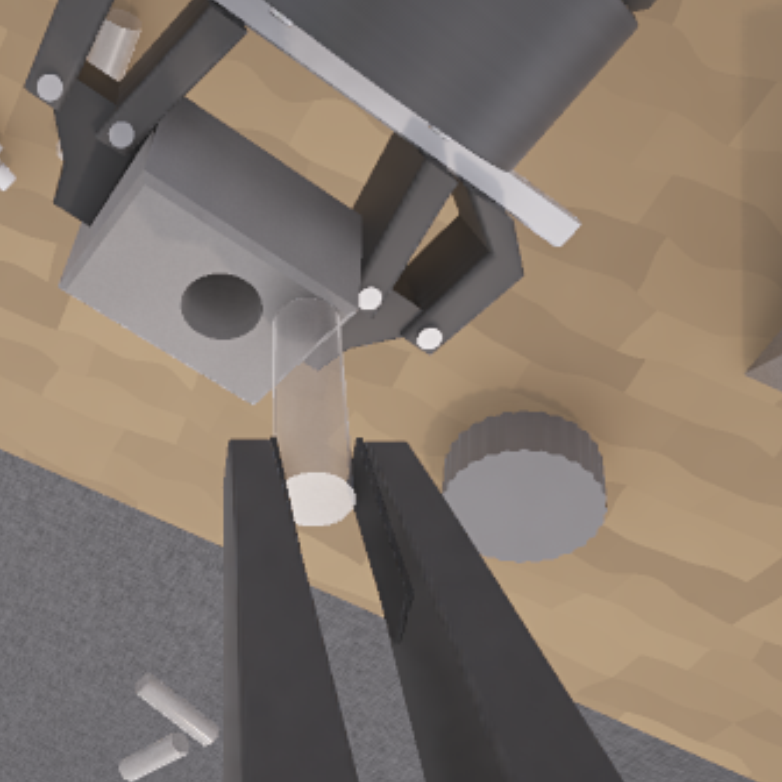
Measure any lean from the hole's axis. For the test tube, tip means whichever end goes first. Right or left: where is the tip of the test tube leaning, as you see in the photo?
left

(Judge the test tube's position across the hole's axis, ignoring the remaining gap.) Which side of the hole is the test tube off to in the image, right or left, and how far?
Right, 15.5 mm

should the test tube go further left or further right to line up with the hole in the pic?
further left

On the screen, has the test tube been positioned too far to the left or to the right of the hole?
It has been positioned too far to the right.

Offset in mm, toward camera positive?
-0.8 mm
